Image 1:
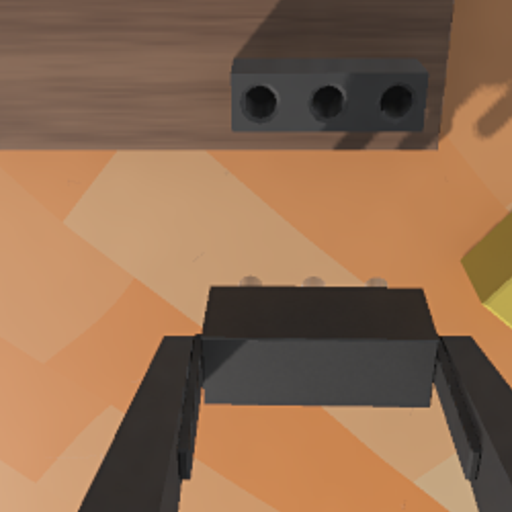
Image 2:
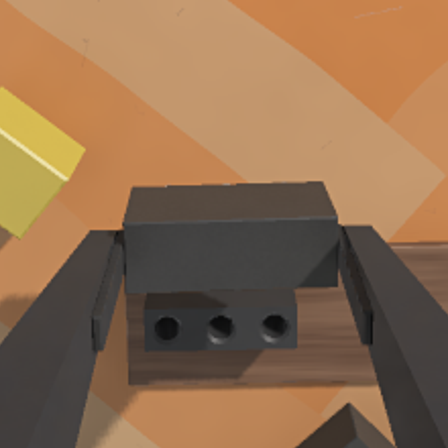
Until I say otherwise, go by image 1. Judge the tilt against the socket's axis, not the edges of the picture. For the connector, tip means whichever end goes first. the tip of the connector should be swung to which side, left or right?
left

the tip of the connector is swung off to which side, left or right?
right

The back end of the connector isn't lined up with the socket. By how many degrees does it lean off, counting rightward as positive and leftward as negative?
-1.5°

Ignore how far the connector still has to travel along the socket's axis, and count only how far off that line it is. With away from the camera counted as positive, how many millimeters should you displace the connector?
-32.7 mm

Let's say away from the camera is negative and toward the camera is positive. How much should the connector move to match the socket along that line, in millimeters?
+32.7 mm

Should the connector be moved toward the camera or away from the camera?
toward the camera

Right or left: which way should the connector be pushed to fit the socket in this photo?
It should be pushed to the right.

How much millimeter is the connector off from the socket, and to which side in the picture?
8.4 mm to the left
